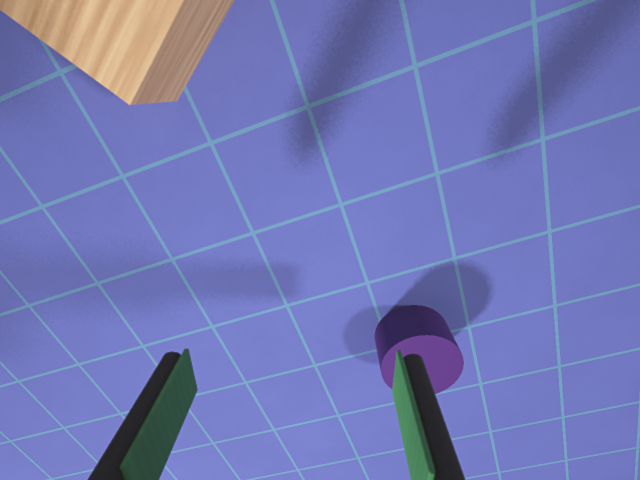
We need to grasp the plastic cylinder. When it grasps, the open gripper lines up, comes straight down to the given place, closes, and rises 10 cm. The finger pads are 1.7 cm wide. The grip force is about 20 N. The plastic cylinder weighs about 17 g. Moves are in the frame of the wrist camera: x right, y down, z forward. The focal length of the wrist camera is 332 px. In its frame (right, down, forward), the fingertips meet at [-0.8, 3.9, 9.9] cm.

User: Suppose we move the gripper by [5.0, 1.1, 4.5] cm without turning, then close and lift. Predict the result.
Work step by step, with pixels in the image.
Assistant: Open fingertips: [346, 354] and [486, 356]
Their height above the table: 1.4 cm
Way in: clear.
The fingers overlap it by 0.6 cm from their tips.
Width at the pads: 3.3 cm
Once gripped, the pads press on it head-on.
Weight: about 17 g
Center of mass: [416, 350], 0.0 cm horizontally from the middle of where it's gripped
The pads can hold that.
Answer: It's held firmly, and lifts cleanly.
